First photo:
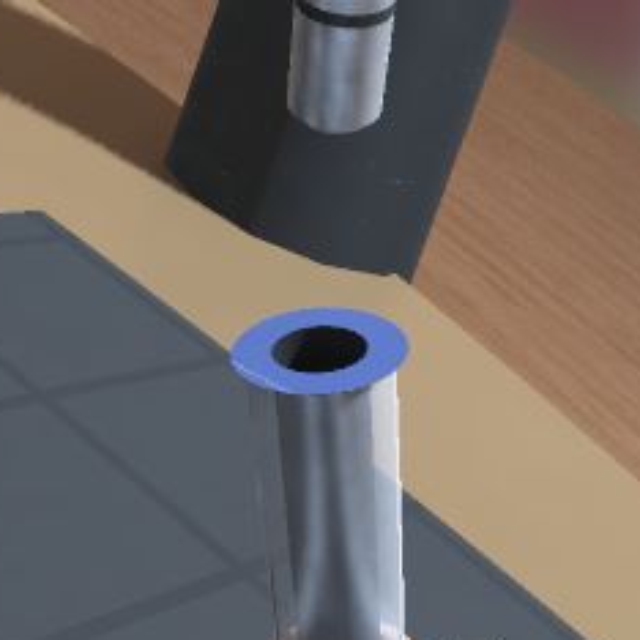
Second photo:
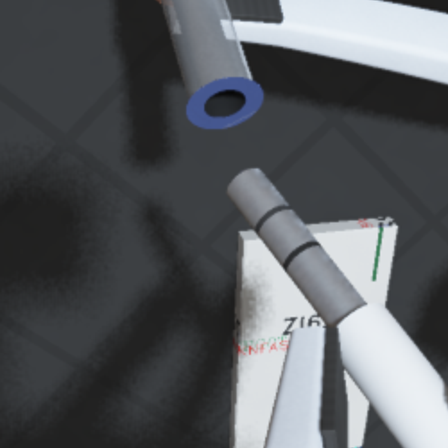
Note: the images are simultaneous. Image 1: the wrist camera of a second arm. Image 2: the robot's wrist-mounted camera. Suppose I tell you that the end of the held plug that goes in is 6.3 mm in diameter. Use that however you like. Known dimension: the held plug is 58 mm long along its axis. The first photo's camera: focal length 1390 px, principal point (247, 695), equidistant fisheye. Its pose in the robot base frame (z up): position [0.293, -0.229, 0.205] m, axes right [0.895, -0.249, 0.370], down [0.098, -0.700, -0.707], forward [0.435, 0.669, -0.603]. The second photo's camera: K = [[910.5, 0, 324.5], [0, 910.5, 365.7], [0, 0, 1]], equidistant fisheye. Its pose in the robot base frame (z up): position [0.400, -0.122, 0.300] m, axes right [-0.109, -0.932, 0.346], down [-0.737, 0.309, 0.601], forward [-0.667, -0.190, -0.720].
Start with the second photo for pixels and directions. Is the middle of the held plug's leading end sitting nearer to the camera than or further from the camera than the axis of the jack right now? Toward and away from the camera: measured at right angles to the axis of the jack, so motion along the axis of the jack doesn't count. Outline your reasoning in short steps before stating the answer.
The second photo: tip at (241, 180), jack at (224, 103)
The first photo: tip at (333, 115), jack at (319, 349)
Let g be the gap along the axis, d the offset away from the second photo's camera, and s the offset to the right in the second photo
s ≈ -1.0 mm
In the second photo it looks 11.8 mm out along the axis: 0.78 g + 0.62 d = 11.8
In the first photo it looks 2.1 mm across the axis (right is positive): -0.92 d + 0.39 s = 2.1
Solving: g = 17.3 mm, d = -2.7 mm
Answer: nearer

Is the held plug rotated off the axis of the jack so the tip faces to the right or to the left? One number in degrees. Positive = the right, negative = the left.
-17

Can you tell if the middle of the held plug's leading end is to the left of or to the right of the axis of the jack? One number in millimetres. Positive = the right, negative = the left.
-1.0

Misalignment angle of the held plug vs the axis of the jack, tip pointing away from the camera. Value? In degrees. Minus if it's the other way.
1
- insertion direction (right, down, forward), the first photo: [0.09, 0.73, 0.68]
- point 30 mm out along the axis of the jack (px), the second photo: (272, 256)
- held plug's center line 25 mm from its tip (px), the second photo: (335, 300)
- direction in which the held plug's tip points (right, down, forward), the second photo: [-0.56, -0.75, 0.35]
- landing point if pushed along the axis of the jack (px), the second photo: (215, 95)
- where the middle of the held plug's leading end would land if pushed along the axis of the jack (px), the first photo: (347, 334)
